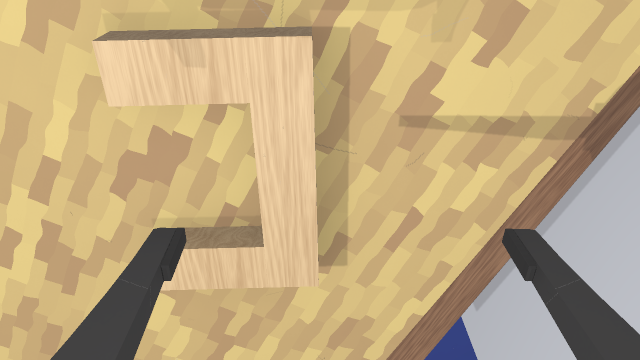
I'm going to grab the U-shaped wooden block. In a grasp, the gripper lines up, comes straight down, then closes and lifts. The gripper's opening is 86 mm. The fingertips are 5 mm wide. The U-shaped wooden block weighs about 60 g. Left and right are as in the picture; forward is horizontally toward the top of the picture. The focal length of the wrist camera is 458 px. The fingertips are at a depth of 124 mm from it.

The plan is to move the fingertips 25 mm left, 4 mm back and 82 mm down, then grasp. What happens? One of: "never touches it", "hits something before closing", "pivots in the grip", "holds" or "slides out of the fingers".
holds
